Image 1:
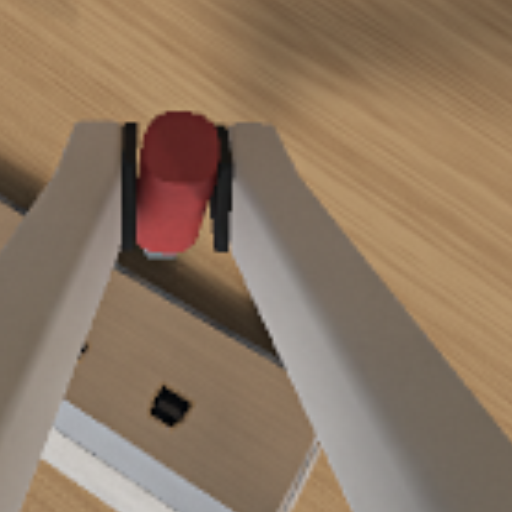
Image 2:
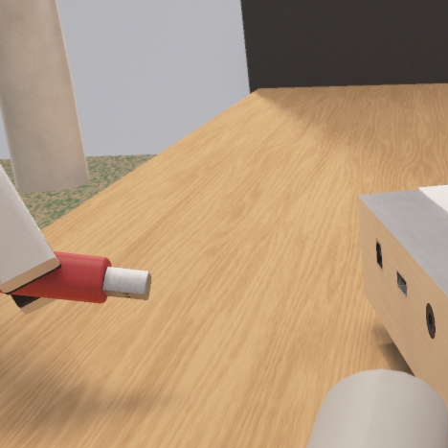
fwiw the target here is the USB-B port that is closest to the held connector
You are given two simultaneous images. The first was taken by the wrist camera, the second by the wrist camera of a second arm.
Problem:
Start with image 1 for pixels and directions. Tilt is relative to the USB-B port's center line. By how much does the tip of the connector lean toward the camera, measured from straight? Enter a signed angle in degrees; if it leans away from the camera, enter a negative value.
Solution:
-14°
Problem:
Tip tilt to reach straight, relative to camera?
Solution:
14° toward the camera.
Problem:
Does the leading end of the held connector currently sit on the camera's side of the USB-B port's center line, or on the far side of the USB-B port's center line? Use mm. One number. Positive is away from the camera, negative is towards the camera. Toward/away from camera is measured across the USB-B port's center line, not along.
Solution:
+2.6
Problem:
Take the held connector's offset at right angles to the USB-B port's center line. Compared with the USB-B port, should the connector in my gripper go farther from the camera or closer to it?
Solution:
It should go closer to the camera.
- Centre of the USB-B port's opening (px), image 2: (379, 254)
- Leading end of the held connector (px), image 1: (161, 240)
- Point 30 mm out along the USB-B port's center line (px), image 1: (174, 351)
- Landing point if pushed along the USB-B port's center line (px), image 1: (152, 396)
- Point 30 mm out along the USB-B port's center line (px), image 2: (286, 264)
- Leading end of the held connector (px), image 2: (148, 285)
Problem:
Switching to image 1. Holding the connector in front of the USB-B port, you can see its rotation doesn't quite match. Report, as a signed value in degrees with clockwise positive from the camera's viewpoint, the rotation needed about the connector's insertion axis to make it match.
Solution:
+32 degrees
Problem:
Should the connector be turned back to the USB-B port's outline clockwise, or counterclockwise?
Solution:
clockwise
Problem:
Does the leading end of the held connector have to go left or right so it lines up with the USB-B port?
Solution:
Right
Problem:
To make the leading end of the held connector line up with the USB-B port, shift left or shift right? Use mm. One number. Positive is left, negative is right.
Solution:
-4.5
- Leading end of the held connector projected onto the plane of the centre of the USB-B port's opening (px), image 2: (382, 259)
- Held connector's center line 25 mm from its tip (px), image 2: (59, 275)
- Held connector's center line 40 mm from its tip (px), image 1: (178, 162)
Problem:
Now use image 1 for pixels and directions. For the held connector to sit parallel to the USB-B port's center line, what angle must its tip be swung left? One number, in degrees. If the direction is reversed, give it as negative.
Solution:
-3
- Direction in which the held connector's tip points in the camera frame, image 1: [-0.07, 0.51, 0.86]
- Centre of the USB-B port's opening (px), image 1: (169, 407)
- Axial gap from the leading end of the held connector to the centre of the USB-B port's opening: 71.4 mm
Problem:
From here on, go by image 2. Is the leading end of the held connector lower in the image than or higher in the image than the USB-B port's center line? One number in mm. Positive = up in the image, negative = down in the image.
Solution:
-1.7
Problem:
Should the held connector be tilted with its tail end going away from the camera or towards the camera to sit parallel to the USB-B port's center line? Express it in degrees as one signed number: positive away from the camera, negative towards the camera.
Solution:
-6
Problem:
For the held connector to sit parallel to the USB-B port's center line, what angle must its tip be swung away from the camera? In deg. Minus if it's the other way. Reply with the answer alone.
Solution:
+6
